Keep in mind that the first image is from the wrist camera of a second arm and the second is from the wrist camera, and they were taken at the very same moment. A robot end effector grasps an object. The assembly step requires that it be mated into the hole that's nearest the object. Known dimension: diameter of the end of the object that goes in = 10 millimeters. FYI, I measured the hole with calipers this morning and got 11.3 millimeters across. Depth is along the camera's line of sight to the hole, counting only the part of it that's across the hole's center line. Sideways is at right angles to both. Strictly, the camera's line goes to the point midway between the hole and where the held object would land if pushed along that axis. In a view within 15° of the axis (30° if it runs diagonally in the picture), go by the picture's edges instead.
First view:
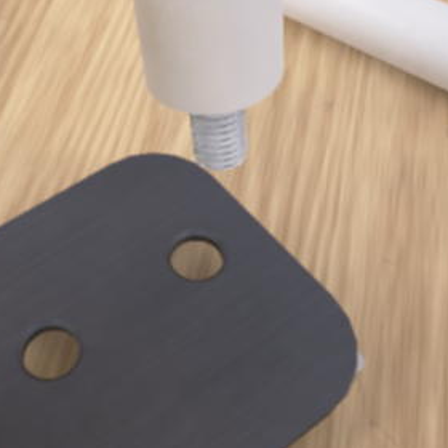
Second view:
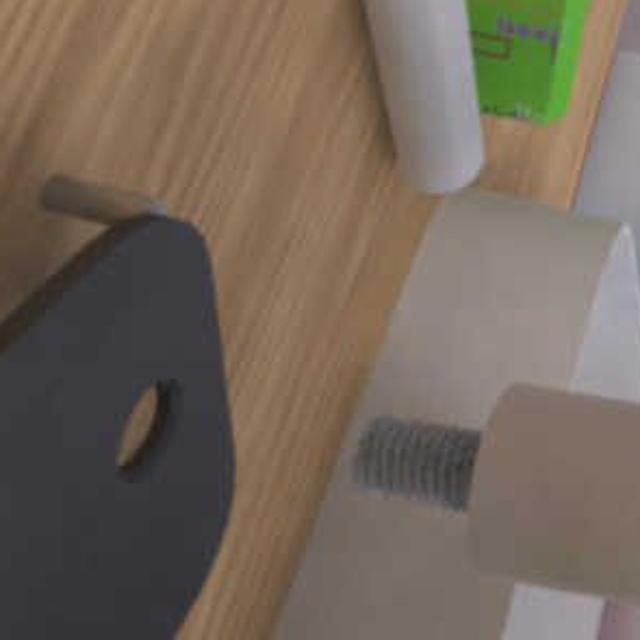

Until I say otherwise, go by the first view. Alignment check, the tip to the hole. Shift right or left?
left
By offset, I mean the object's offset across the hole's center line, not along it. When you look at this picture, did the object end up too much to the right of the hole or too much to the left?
right
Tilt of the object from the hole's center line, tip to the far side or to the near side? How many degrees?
6° to the near side
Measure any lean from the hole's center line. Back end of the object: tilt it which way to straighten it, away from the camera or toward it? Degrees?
Toward the camera, 6°
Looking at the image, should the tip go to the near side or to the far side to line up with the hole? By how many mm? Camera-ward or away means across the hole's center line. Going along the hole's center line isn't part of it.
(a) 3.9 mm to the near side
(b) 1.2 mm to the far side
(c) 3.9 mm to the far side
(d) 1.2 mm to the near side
a
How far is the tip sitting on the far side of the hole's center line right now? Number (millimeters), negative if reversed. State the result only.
3.9
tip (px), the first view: (220, 153)
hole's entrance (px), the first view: (196, 254)
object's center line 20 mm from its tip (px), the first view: (212, 64)
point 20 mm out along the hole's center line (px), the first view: (199, 199)
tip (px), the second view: (370, 452)
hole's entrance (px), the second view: (151, 429)
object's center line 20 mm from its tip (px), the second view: (510, 477)
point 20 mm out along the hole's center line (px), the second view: (287, 469)
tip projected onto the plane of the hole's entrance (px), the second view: (174, 397)
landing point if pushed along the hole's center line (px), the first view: (213, 240)
